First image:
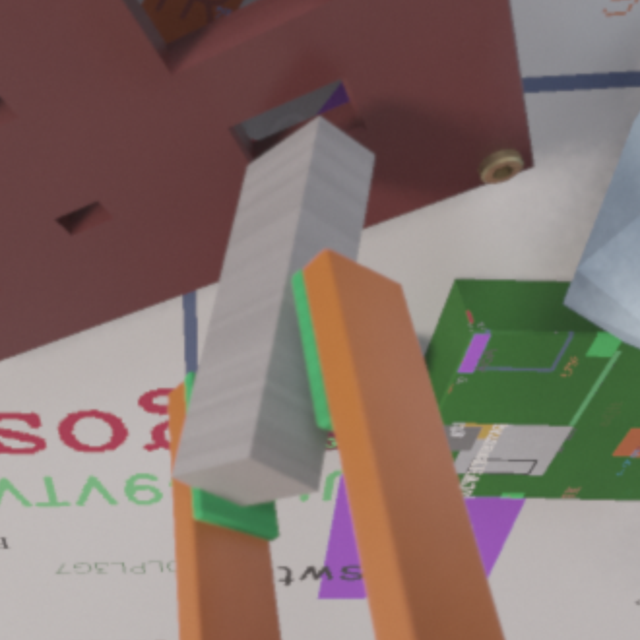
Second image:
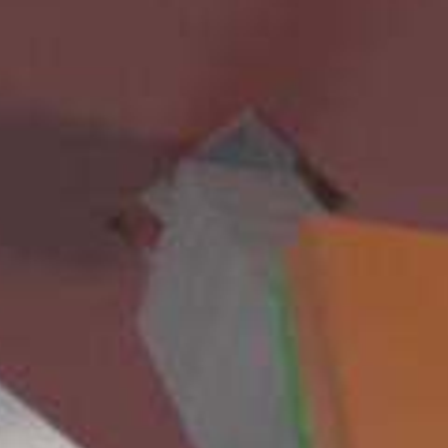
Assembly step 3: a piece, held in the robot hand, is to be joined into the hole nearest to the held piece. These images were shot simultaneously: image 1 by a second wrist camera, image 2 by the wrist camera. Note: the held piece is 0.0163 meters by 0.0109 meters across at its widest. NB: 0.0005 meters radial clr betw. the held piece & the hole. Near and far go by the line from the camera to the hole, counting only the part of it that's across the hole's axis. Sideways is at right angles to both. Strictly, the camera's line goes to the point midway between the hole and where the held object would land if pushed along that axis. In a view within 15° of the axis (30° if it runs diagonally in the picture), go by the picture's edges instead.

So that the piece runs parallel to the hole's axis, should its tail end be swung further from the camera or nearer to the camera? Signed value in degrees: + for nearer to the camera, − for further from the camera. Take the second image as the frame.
-9
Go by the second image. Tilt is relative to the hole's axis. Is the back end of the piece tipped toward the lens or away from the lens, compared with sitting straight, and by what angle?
Toward the lens, 9°
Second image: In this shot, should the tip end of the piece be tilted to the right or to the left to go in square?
It should be tilted to the right.
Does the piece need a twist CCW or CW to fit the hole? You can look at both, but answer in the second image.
It needs a 31° twist CW.
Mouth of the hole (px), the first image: (298, 129)
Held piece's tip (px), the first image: (309, 160)
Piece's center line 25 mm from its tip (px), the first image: (280, 298)
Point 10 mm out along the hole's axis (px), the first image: (311, 179)
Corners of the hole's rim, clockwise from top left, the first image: (233, 129), (342, 82), (361, 129), (259, 171)
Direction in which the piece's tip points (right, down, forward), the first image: [0.26, -0.87, 0.43]
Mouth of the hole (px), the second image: (225, 211)
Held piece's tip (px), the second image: (216, 251)
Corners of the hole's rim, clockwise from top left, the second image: (114, 221), (252, 116), (339, 201), (200, 298)
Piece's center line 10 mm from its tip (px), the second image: (249, 305)
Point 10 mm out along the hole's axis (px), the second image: (218, 276)
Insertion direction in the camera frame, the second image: [0.16, -0.66, 0.74]
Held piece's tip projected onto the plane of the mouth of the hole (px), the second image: (221, 211)
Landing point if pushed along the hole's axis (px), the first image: (300, 129)
